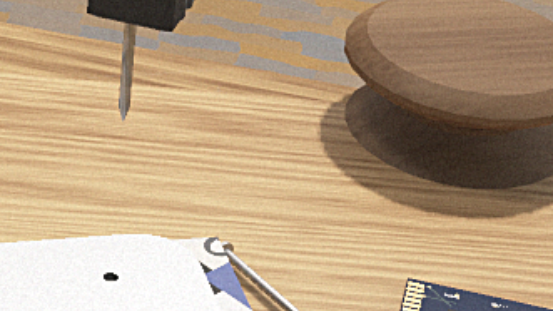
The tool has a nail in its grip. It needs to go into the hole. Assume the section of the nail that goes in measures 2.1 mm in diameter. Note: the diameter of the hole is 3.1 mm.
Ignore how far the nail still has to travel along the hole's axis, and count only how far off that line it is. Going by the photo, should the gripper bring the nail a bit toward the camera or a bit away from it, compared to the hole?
A bit away from the camera, 1.2 mm.
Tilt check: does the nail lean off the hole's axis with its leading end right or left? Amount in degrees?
1° right
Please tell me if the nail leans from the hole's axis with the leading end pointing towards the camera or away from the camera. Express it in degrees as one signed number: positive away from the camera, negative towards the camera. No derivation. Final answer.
2
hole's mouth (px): [110, 277]
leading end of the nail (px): [123, 121]
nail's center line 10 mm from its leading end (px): [126, 73]
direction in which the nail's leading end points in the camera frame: [-0.08, 0.85, 0.52]
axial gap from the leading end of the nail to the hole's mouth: 35.3 mm
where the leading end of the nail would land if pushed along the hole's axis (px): [109, 280]
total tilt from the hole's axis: 2°
